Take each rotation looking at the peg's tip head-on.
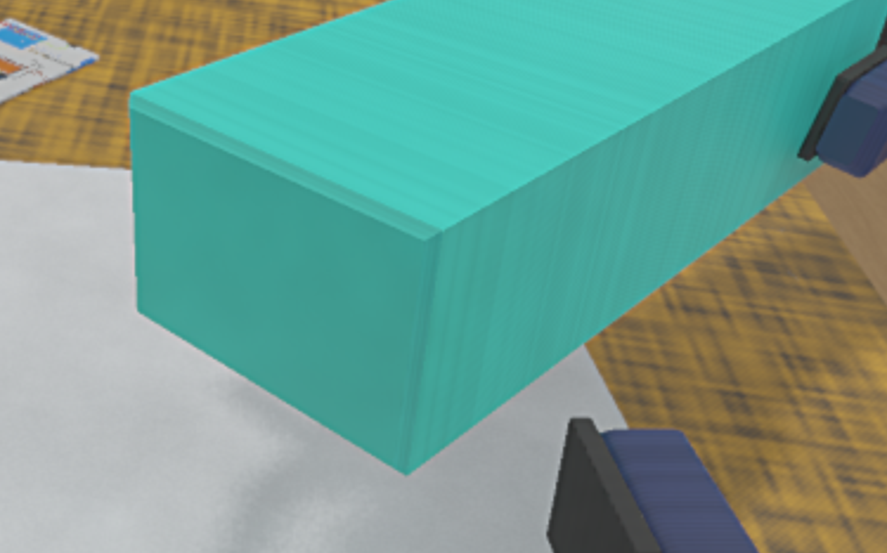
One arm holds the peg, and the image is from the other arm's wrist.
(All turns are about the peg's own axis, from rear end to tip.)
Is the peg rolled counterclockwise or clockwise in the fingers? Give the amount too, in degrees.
7° counterclockwise
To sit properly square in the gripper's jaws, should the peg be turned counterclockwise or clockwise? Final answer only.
clockwise
